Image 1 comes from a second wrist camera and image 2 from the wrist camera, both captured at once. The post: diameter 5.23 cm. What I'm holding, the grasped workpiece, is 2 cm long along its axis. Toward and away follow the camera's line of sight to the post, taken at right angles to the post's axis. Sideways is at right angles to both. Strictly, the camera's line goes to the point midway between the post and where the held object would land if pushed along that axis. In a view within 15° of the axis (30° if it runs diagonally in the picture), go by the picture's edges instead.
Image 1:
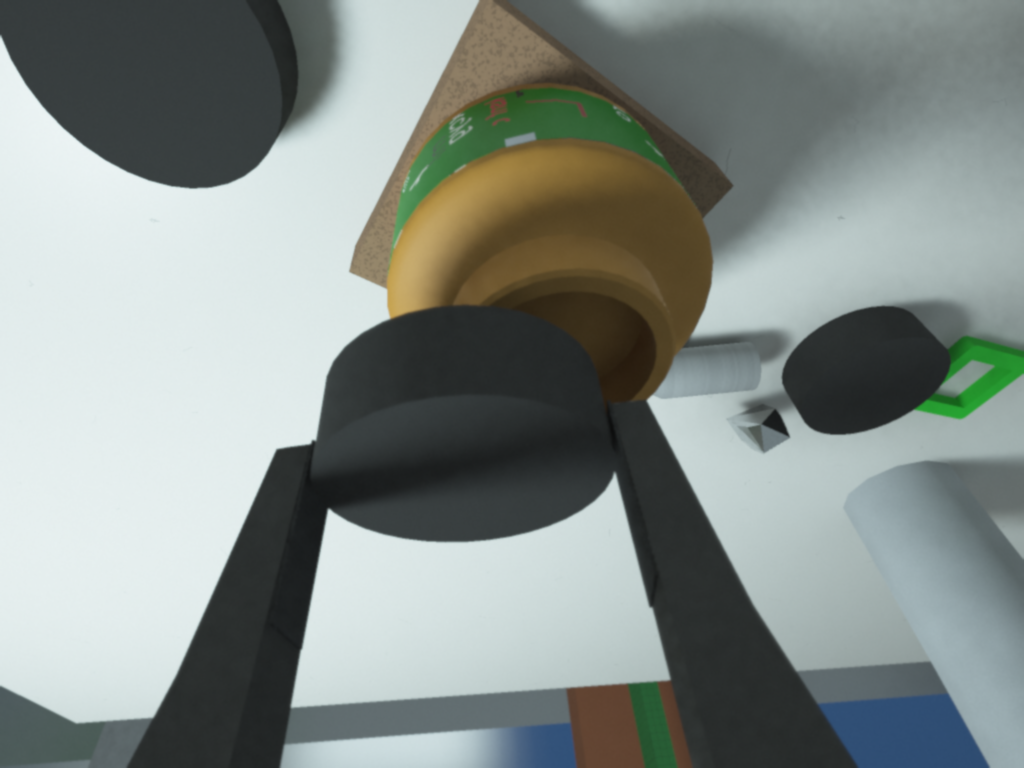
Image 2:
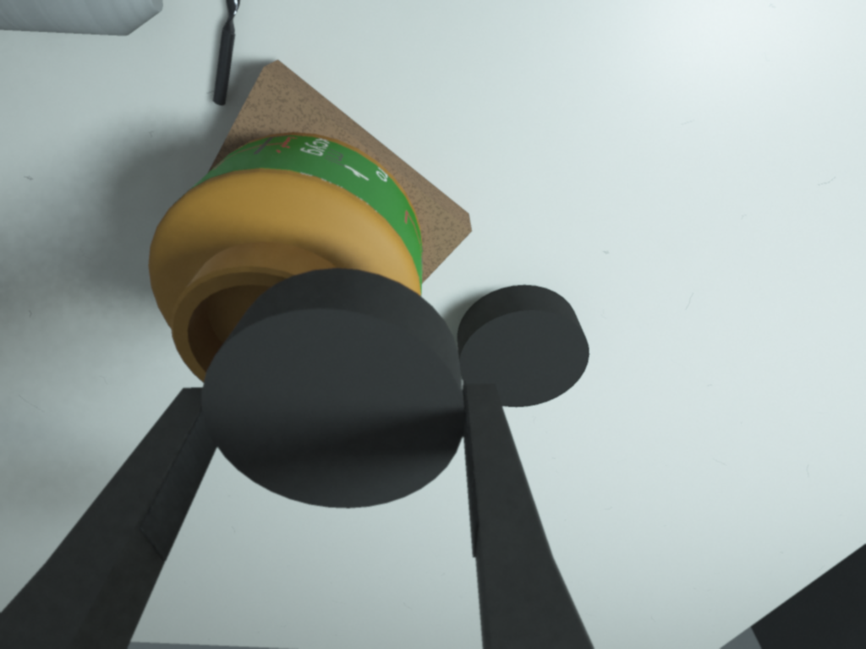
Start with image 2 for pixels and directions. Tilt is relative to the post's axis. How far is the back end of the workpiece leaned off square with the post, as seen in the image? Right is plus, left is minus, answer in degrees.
-2°

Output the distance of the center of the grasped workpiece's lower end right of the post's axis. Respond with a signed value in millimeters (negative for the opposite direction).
21.5

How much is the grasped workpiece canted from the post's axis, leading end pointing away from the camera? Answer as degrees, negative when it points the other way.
6

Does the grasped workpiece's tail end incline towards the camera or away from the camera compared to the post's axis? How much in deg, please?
6 degrees towards
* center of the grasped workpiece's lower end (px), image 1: [464, 401]
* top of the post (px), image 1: [563, 368]
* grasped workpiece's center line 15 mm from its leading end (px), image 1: [466, 460]
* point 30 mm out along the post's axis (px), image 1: [585, 476]
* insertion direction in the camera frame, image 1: [-0.07, -0.71, 0.70]
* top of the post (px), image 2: [269, 350]
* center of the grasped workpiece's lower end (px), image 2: [348, 370]
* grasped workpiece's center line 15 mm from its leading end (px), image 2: [339, 407]
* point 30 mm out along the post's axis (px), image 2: [232, 437]
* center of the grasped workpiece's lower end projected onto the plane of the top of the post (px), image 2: [352, 352]
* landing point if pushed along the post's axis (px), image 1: [464, 378]
